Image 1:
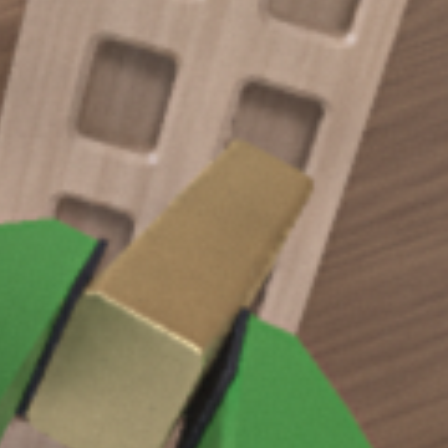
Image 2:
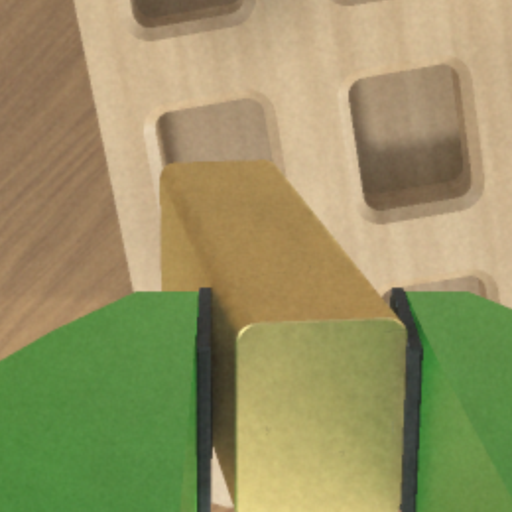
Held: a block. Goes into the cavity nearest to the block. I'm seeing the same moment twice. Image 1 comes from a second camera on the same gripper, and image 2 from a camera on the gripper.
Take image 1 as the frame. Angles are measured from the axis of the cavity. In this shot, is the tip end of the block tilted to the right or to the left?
It's tilted to the right.
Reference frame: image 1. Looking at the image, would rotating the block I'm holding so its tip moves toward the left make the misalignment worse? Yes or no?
No
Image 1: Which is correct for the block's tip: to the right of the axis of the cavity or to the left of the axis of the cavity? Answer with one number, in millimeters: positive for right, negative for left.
-0.5
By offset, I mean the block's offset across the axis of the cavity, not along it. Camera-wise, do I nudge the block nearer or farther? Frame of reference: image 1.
nearer
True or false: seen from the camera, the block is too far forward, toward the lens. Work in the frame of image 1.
False
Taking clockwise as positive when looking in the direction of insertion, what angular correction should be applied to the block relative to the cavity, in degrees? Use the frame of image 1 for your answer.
-10.0°
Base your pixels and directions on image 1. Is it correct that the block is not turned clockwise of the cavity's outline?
No
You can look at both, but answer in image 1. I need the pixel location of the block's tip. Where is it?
(250, 208)
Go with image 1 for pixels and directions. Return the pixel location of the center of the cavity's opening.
(270, 143)
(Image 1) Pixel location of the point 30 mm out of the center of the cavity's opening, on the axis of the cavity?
(255, 199)
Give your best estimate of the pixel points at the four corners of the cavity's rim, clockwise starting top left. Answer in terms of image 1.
(243, 80), (327, 106), (295, 204), (214, 180)
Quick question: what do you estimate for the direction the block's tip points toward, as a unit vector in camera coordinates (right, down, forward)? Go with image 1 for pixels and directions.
[0.14, -0.30, 0.94]
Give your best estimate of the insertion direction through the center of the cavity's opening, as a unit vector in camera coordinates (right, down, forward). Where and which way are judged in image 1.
[0.00, -0.34, 0.94]
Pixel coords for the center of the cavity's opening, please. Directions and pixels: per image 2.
(218, 174)
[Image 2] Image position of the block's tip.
(219, 235)
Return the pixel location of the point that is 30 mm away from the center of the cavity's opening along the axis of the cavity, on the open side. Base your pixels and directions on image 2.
(217, 237)
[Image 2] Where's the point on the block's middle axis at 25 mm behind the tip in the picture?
(252, 296)
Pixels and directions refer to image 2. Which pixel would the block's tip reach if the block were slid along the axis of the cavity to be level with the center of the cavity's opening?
(220, 167)
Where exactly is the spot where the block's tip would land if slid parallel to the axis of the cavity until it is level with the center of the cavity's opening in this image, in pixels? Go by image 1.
(266, 147)
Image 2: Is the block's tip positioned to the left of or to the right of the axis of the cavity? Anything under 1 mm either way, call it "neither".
neither
